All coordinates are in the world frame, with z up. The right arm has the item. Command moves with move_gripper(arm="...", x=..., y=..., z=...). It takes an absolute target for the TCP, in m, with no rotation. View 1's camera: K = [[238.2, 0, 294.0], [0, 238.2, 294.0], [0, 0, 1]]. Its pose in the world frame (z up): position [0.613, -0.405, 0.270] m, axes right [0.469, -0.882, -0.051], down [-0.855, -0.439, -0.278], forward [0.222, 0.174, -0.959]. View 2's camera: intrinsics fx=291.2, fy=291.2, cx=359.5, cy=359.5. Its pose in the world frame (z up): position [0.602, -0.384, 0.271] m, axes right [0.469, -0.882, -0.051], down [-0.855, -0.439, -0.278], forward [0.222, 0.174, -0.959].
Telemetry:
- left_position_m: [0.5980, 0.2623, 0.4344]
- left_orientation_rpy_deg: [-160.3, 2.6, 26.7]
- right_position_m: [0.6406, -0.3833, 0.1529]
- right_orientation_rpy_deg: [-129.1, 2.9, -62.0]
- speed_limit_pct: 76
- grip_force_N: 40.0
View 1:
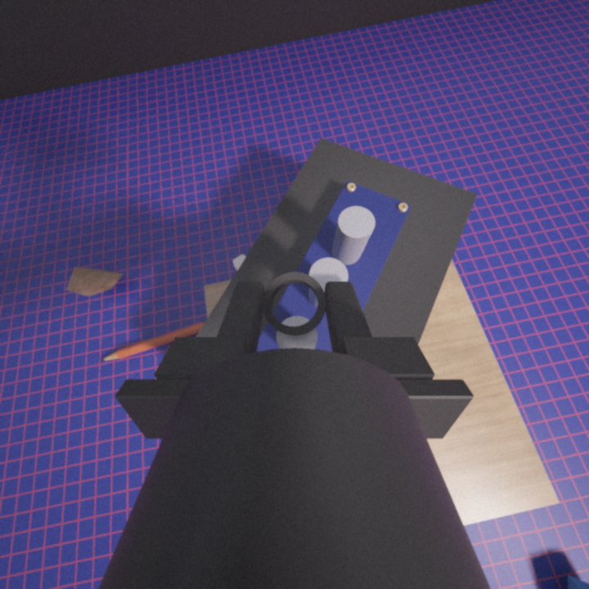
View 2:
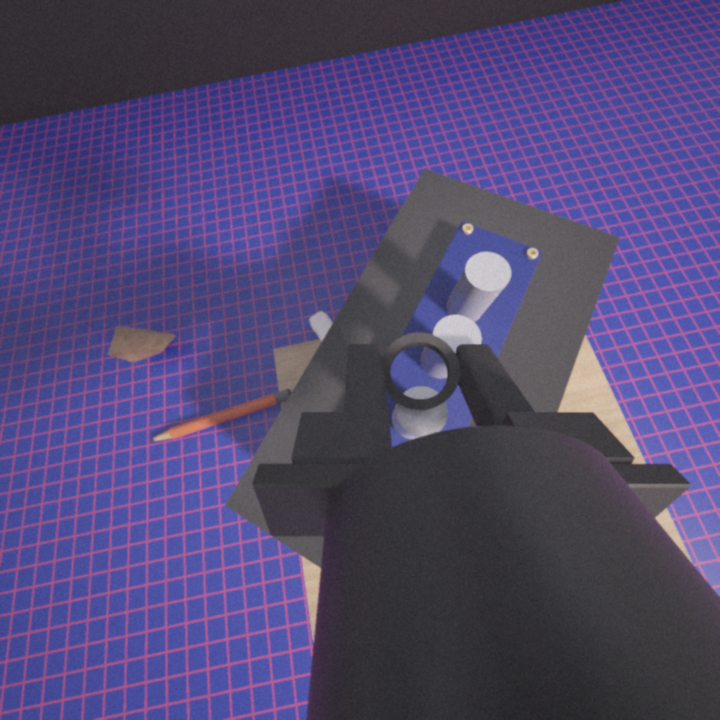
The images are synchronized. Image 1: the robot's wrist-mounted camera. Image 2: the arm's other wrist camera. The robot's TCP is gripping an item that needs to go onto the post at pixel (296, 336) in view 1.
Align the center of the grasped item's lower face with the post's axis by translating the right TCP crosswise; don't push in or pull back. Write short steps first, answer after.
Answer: Now at [0.6406, -0.3833, 0.1529]
Move by [-0.0135, -0.0080, 0.0000]
x: 0.6406 - 0.0135 = 0.6271
y: -0.3833 - 0.0080 = -0.3913
z: 0.1529 + 0.0000 = 0.1529
Answer: move_gripper(arm="right", x=0.6271, y=-0.3913, z=0.1529)

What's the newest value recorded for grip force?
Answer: 40.0 N
